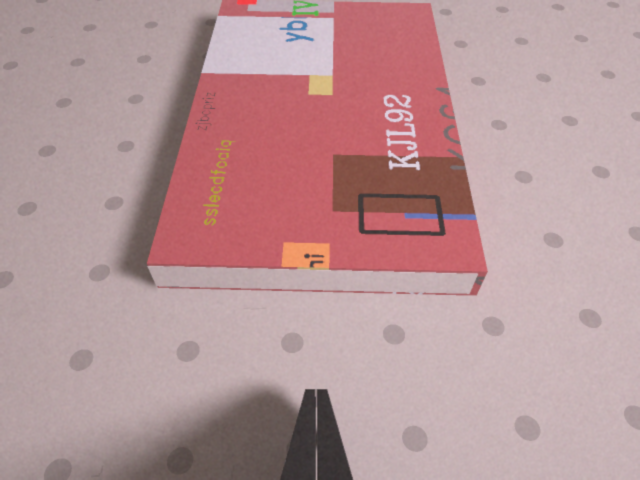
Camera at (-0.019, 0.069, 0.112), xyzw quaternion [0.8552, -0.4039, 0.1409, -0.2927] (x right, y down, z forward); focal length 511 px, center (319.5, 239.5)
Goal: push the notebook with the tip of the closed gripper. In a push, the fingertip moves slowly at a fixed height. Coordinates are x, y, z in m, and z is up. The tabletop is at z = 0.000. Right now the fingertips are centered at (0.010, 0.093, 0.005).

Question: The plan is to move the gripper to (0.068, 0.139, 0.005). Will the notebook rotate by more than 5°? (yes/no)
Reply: no

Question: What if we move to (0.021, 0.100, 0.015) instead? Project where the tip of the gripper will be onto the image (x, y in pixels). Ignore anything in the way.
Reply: (324, 333)
